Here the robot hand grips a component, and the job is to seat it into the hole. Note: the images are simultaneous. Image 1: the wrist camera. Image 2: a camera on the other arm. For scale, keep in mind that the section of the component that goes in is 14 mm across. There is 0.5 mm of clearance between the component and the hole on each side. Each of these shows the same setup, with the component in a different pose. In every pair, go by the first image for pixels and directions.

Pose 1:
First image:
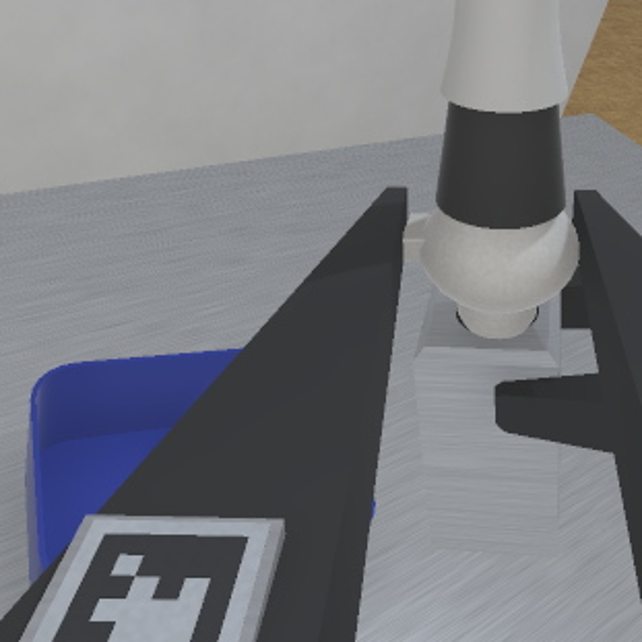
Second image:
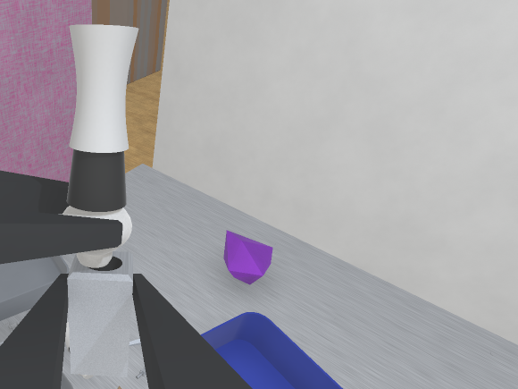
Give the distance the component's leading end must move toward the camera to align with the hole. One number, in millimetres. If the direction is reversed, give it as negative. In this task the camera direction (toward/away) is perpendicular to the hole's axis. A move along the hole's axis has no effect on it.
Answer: -4

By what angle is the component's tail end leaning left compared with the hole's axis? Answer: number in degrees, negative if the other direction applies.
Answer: -3.3
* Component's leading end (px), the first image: (496, 319)
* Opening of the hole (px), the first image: (497, 310)
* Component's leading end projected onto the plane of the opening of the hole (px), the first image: (496, 323)
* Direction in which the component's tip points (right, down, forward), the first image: [0.00, 0.90, 0.43]

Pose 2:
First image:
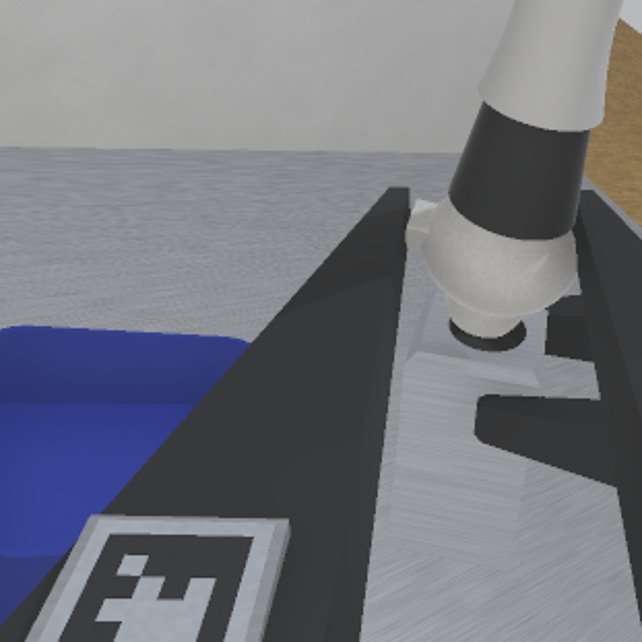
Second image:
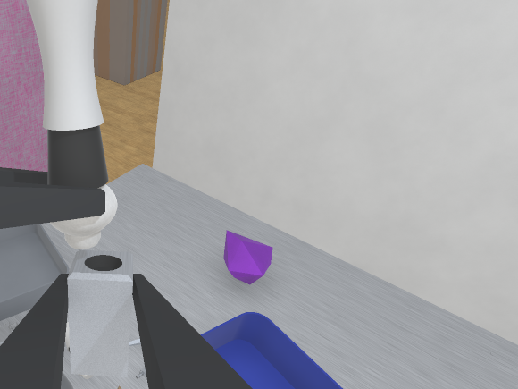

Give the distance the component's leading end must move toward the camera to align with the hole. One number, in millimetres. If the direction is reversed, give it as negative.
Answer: -8

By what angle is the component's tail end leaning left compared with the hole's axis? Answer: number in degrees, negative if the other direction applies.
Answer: -6.1
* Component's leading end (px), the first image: (481, 315)
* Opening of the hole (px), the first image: (487, 327)
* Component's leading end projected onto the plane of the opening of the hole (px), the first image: (476, 351)
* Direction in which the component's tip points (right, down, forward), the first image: [-0.20, 0.85, 0.49]

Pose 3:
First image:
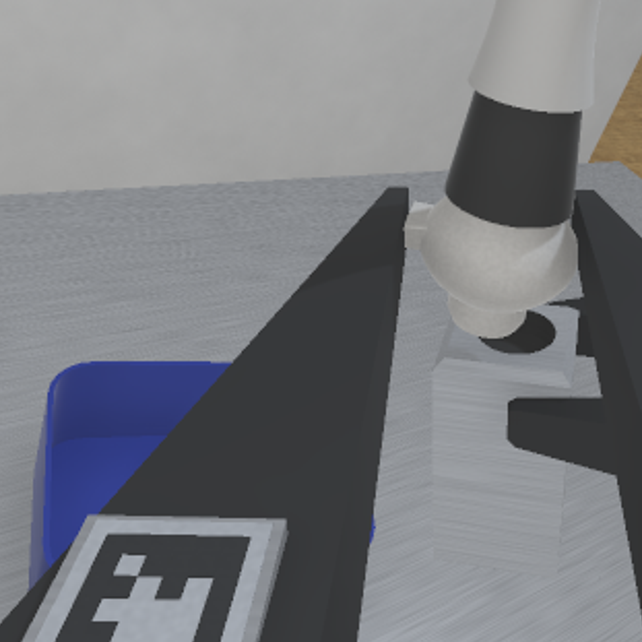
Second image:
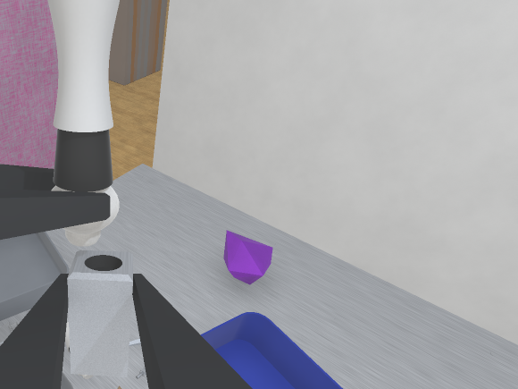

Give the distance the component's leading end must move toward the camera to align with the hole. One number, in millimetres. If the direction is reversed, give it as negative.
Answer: -8

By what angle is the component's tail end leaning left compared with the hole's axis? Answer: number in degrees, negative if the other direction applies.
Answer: -8.4
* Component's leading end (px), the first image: (484, 318)
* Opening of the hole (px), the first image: (515, 330)
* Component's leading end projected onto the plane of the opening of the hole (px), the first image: (483, 354)
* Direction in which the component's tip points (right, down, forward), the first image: [-0.15, 0.90, 0.41]

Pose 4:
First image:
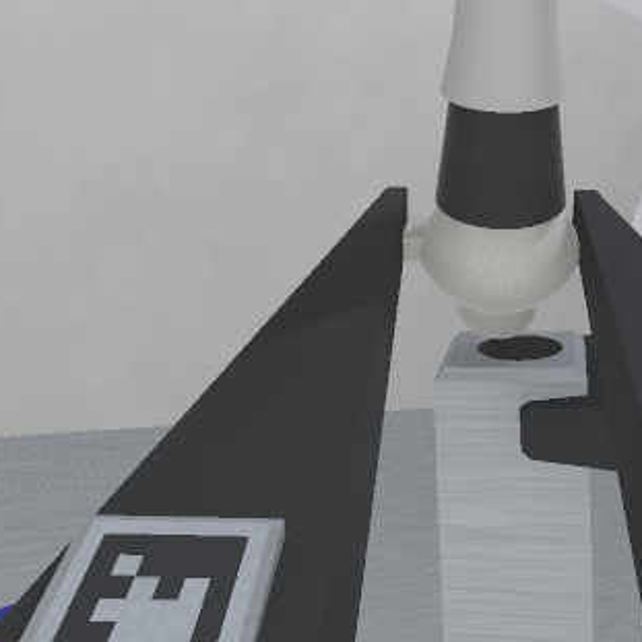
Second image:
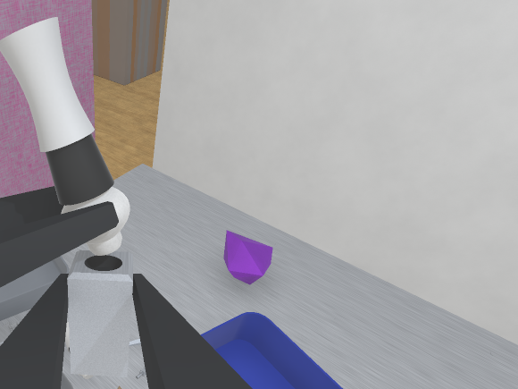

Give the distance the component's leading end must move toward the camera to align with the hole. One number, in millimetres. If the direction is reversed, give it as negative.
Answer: 1

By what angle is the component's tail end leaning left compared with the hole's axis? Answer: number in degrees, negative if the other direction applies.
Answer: -3.4
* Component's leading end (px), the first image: (496, 319)
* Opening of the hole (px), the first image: (520, 347)
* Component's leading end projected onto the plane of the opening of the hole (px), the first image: (497, 345)
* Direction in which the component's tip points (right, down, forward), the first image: [0.00, 0.90, 0.43]
